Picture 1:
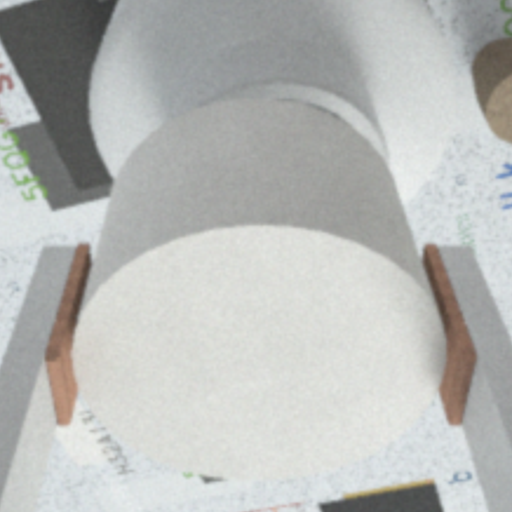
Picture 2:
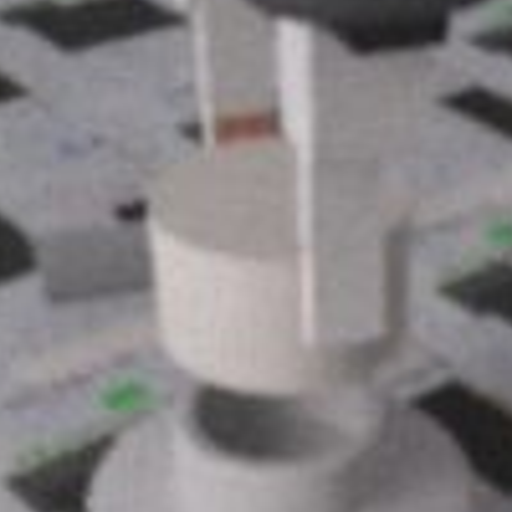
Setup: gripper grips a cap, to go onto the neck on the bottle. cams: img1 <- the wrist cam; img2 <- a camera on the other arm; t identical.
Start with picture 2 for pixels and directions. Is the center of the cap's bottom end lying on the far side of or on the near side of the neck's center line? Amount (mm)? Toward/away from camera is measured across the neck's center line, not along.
6.4 mm to the far side

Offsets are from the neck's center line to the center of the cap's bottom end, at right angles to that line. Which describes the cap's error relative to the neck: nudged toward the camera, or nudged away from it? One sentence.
It's nudged away from the camera.

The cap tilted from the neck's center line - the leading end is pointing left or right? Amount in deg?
0.0 degrees

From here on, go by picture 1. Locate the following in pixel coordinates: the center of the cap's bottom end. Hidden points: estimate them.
(254, 221)

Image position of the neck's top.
(277, 177)

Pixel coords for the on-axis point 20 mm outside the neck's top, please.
(283, 244)

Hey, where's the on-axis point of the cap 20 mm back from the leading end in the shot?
(256, 307)

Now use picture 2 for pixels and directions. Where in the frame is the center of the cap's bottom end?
(285, 322)

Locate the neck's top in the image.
(280, 406)

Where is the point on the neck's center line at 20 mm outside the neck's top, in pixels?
(277, 331)

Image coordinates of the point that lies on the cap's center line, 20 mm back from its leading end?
(282, 242)

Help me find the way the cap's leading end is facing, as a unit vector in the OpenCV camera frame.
[-0.04, 0.80, 0.60]

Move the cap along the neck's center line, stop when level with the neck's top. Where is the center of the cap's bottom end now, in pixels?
(288, 389)

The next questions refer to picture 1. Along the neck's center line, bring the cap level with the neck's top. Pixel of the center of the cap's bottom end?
(252, 162)

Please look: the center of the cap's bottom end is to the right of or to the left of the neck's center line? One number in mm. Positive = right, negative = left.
-5.2
